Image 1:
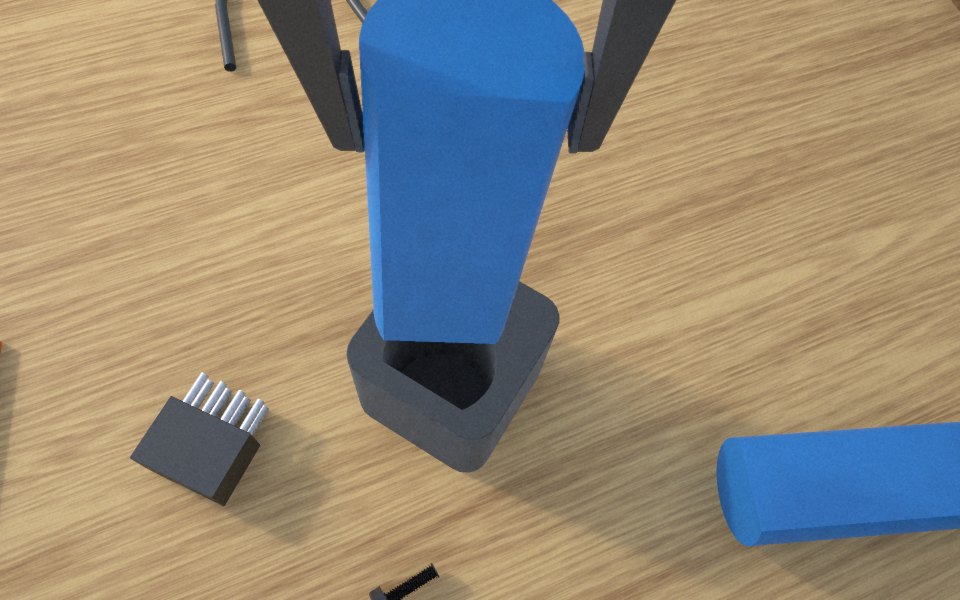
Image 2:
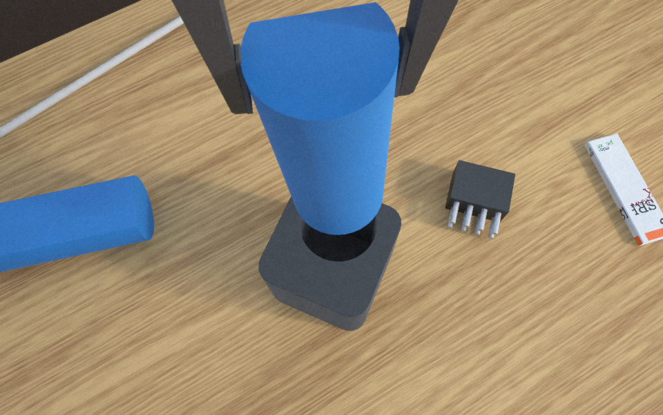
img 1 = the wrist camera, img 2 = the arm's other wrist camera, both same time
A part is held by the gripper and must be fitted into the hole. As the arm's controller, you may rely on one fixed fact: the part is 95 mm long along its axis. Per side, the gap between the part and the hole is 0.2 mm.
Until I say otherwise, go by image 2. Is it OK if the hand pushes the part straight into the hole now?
No. Tilt the part's back end 2° right and 3° to the far side, pivoting on its leading end. Roll it 32° clockwise, as seen from its back end. Then guide it straight in.
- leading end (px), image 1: (440, 307)
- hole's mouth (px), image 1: (440, 359)
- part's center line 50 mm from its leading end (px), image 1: (453, 204)
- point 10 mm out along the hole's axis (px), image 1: (440, 348)
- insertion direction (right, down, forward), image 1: [-0.06, 0.43, 0.90]
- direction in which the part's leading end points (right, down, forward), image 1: [-0.10, 0.46, 0.88]
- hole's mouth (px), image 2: (338, 224)
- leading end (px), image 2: (338, 191)
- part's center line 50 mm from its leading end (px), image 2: (330, 136)
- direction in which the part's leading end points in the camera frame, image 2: [0.06, 0.32, 0.95]
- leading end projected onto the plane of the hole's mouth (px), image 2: (338, 224)
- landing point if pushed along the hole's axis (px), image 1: (439, 359)
